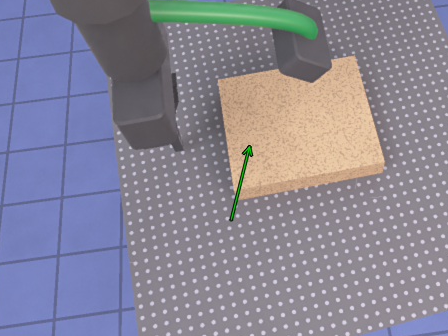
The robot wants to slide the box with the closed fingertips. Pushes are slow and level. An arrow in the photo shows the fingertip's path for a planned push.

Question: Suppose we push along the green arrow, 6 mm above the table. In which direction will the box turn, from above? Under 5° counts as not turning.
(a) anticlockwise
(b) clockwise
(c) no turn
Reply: b
